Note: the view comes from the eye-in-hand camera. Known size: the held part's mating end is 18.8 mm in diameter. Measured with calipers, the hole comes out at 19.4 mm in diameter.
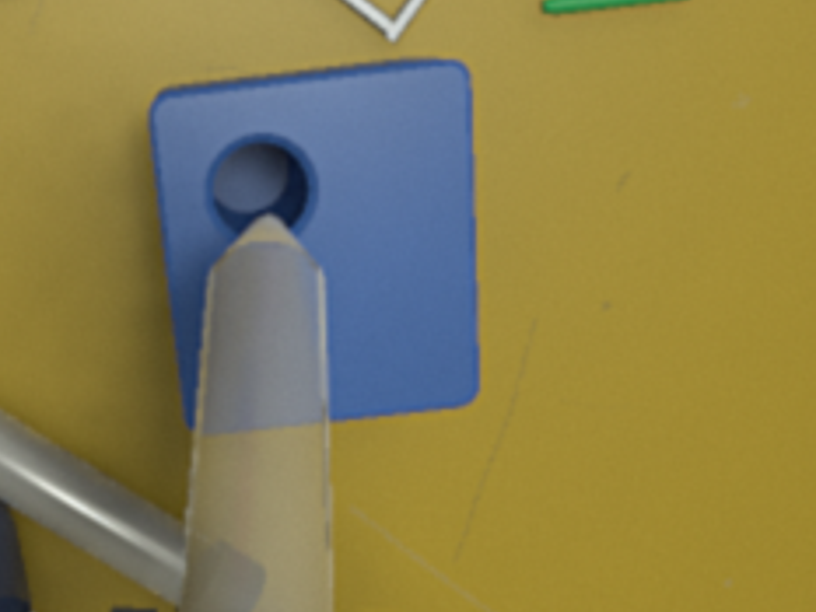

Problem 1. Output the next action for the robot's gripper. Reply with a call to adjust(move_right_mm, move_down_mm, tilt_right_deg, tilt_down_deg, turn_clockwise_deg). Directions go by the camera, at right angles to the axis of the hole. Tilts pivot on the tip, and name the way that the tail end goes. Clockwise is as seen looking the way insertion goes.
adjust(1.4, -2.0, 4, -27, 0)
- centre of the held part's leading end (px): (267, 227)
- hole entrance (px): (261, 192)
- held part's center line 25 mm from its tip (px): (265, 321)
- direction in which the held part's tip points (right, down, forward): [0.07, -0.73, 0.68]
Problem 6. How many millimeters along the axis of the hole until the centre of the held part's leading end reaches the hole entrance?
Unclear from nearly end-on: about 25 to 49 mm. A look from the side would help.
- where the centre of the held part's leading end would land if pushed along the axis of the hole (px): (254, 202)
